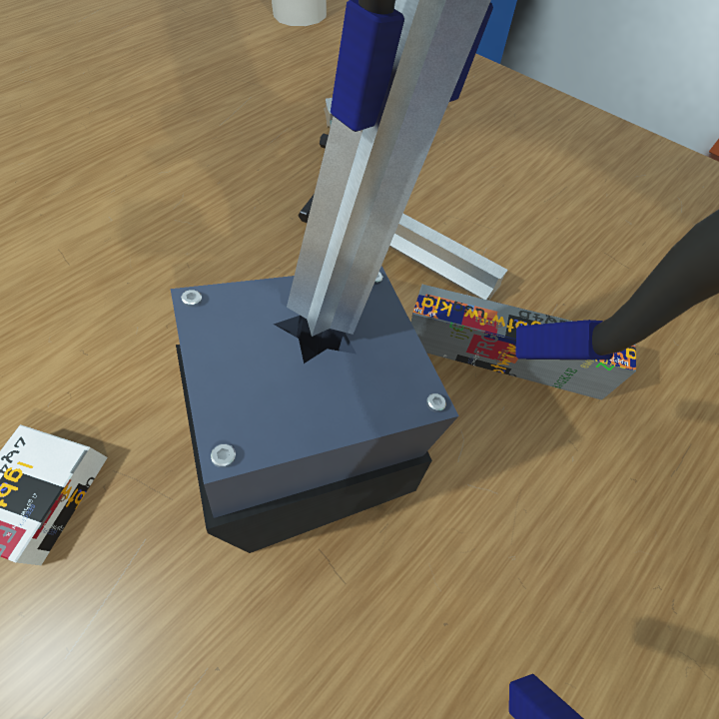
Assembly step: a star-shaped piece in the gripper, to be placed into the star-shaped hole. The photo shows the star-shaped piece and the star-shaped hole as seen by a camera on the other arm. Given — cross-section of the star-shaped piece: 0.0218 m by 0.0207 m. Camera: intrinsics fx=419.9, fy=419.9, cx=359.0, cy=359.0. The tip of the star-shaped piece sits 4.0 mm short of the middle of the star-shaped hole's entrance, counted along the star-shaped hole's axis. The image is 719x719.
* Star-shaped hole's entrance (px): (319, 328)
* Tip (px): (323, 314)
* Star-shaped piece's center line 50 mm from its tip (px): (376, 152)
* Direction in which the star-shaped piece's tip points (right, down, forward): [-0.30, 0.67, 0.68]
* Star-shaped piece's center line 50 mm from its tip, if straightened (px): (355, 164)
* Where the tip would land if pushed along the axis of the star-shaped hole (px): (321, 322)

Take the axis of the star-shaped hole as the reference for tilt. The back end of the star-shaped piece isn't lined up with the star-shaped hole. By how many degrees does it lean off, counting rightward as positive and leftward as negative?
+5°

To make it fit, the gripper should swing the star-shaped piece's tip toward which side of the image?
Right

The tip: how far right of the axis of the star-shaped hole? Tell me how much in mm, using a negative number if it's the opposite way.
0

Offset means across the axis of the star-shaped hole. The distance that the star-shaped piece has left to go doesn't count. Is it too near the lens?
No

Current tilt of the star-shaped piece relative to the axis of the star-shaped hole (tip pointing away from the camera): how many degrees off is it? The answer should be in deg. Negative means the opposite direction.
-10

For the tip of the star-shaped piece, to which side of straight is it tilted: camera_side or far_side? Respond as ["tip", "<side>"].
["tip", "camera_side"]
